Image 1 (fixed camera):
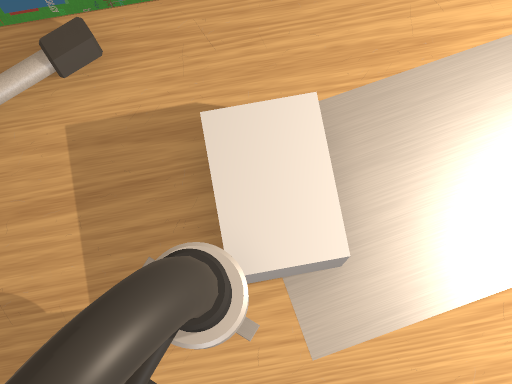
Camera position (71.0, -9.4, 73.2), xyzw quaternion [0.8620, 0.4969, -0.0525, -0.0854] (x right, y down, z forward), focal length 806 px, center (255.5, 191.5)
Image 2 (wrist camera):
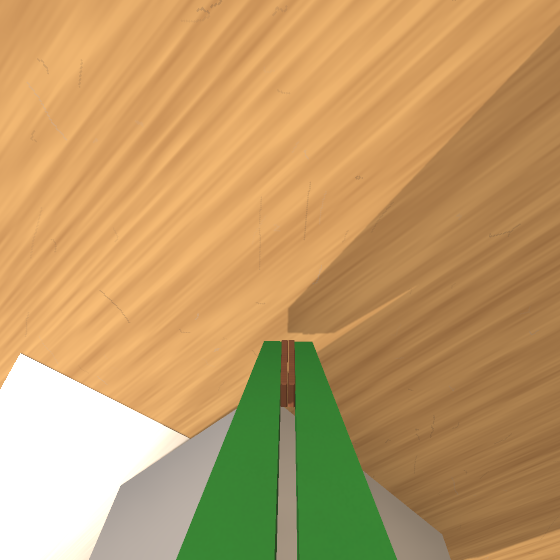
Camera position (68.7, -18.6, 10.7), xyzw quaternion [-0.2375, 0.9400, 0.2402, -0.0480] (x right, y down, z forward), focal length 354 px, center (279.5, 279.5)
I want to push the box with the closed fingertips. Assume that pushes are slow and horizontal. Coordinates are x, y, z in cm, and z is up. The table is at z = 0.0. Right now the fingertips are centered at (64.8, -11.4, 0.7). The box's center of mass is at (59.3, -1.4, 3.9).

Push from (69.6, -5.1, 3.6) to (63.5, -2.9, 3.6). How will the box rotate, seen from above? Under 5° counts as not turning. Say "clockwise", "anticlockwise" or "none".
none

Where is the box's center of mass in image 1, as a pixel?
(273, 192)
